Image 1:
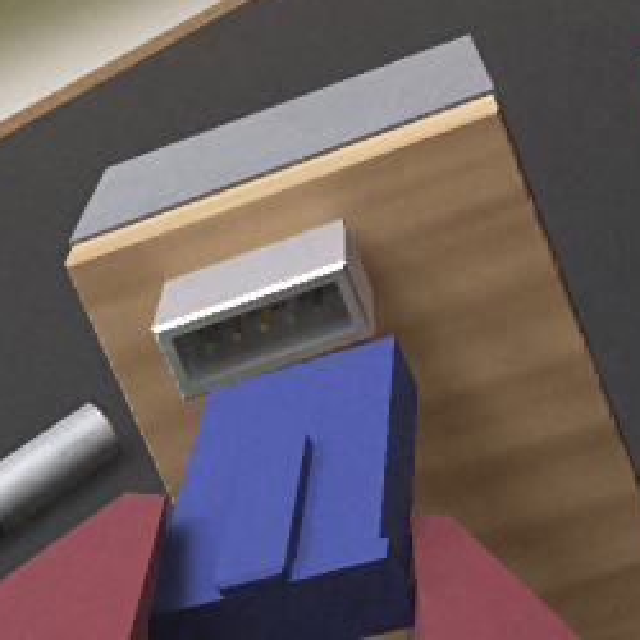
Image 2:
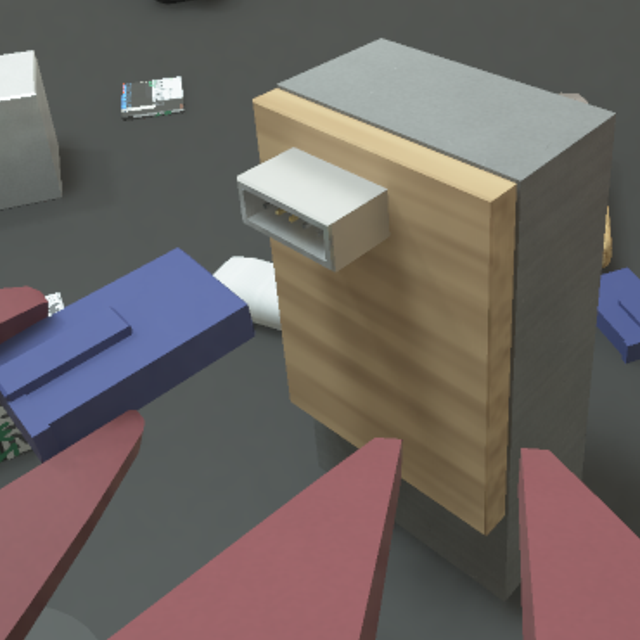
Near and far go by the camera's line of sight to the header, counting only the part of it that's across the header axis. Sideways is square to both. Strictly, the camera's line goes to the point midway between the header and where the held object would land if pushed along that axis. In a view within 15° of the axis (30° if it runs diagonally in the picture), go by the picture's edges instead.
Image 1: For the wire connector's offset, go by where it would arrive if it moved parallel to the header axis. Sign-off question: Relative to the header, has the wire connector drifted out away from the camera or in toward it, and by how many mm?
In toward the camera, 4 mm
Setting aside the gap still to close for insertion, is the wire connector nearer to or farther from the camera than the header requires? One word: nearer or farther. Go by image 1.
nearer
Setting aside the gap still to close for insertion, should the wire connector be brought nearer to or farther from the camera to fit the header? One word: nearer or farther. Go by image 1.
farther
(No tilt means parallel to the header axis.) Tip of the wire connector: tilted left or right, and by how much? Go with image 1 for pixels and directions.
Right by 4°
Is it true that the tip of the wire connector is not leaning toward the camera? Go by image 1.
No
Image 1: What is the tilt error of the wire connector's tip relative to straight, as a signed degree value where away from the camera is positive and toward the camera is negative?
-7°
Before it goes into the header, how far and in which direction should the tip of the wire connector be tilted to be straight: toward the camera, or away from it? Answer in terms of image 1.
7° away from the camera
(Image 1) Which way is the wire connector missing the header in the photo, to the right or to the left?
It's missing it to the right.
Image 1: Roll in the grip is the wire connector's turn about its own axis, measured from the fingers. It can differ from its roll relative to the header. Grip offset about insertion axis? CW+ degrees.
-26°
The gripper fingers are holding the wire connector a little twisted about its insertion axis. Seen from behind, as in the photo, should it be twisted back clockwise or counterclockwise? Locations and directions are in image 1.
Clockwise
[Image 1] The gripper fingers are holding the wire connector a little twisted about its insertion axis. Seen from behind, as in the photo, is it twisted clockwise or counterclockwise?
Counterclockwise
